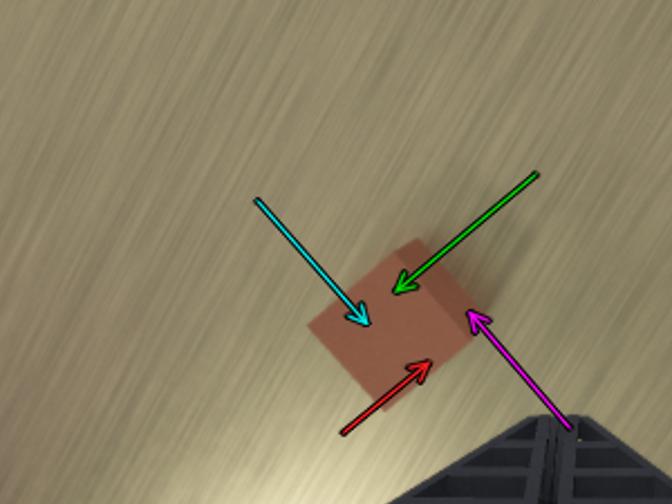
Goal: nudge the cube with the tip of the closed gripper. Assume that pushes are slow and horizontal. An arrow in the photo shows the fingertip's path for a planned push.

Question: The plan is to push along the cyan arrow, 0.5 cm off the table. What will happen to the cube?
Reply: It slides, and turns counterclockwise by about 45° (seen from above).
